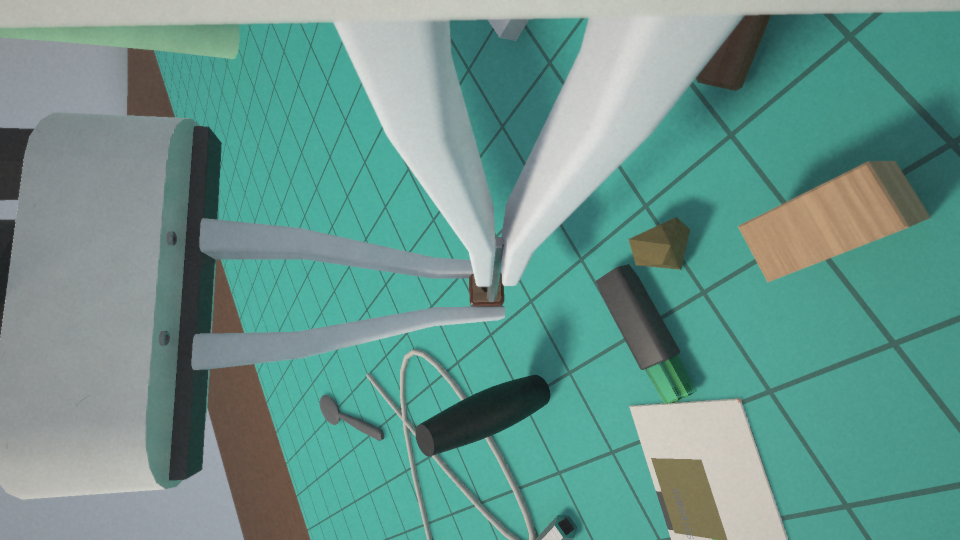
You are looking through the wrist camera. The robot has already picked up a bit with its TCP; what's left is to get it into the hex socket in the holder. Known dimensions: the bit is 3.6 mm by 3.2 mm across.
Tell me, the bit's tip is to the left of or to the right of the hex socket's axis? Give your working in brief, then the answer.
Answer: Tip at (491, 298), hex socket at (486, 287)
Gap along the axis ≈ 2.2 mm
Pushed straight in, it lands at (491, 298)
Its miss has a component of 4.5 px right
Scale that way ≈ 2.58 px/mm
Offset = 4.5 / 2.58 = 1.7 mm
Final answer: right
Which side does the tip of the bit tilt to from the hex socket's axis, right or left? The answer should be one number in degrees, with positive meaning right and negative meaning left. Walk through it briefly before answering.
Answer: Tip at (491, 298)
50 mm back along its center line: (497, 253)
If it were straight, that would be at (495, 277)
The difference has a component of 2.2 px right
At about 3.5 px/mm, that's 2.2 / 3.5 = 0.6 mm
Its tail end leans asin(0.6 / 50) = 1° that way, so its tip points left
Final answer: -1
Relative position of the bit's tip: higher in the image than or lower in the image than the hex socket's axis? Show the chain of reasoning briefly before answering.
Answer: Tip at (491, 298), hex socket at (486, 287)
Gap along the axis ≈ 2.2 mm
Pushed straight in, it lands at (491, 298)
Its miss has a component of 11.7 px toward the bottom of the picture
Scale that way ≈ 2.56 px/mm
Offset = 11.7 / 2.56 = 4.6 mm
Final answer: lower
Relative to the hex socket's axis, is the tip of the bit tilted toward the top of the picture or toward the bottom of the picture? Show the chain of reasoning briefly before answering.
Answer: Tip at (491, 298)
50 mm back along its center line: (497, 253)
If it were straight, that would be at (495, 277)
The difference has a component of 25.0 px toward the top of the picture
At about 3.44 px/mm, that's 25.0 / 3.44 = 7.3 mm
Its tail end leans asin(7.3 / 50) = 8° that way, so its tip points toward the bottom of the picture
Final answer: down
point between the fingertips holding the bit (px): (496, 263)
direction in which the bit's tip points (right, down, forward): [-0.01, 0.31, 0.95]
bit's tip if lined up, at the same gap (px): (486, 286)
